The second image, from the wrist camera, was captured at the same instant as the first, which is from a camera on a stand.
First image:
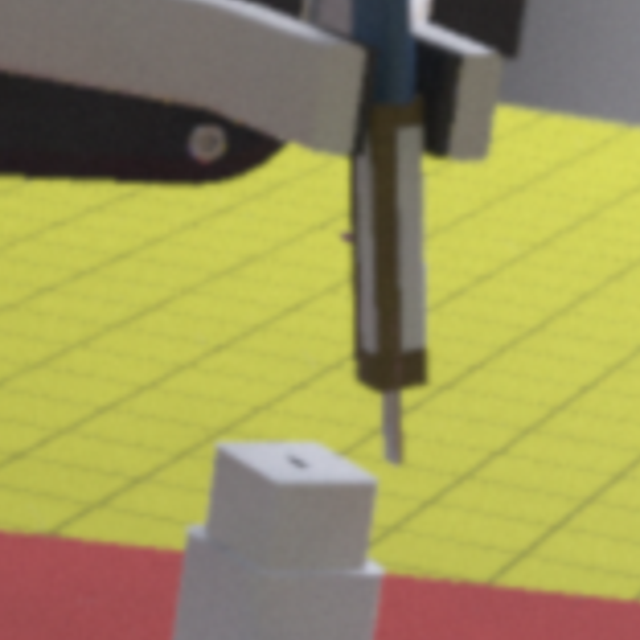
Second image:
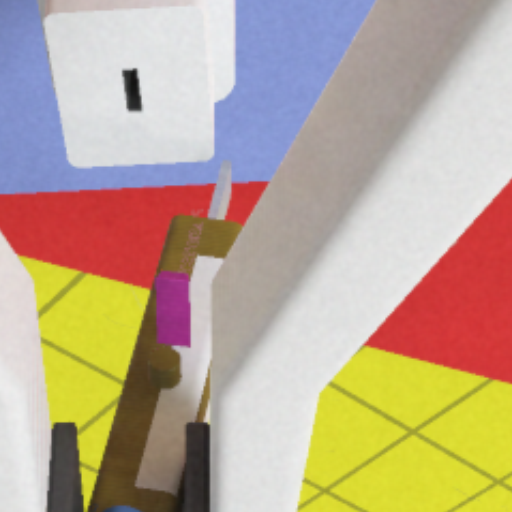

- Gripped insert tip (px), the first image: x=393, y=461
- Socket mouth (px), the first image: x=296, y=462
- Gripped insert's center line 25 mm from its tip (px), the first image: x=387, y=246
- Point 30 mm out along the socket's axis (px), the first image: x=333, y=203
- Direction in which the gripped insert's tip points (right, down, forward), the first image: [0.09, 0.91, 0.40]
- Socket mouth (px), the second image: x=132, y=90
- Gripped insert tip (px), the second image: x=227, y=177
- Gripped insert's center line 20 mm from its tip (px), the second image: x=184, y=337
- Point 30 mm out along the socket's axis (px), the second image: x=121, y=345
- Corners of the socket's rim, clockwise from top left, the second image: x=123, y=70, x=136, y=69, x=141, y=110, x=128, y=111
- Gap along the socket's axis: 2 mm
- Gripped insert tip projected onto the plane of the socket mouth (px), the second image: x=226, y=159
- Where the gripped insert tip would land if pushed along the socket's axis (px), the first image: x=390, y=481
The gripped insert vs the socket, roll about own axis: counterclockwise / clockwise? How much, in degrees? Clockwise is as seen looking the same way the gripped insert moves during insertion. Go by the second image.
4° clockwise
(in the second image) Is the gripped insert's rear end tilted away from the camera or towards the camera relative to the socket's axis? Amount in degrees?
0°
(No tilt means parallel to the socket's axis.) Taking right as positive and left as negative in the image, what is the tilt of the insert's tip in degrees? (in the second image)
11°
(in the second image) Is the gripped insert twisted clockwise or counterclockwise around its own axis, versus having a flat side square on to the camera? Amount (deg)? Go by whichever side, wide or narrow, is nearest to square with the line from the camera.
10° counterclockwise
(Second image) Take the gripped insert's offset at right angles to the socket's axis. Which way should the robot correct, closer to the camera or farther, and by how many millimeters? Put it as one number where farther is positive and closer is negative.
-8 mm
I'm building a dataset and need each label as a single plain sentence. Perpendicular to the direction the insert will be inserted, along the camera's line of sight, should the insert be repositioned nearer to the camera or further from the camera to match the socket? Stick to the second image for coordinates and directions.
It should be repositioned nearer to the camera.
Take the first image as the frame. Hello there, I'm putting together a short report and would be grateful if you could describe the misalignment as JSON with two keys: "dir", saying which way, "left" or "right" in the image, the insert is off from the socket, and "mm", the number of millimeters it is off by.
{"dir": "right", "mm": 11}
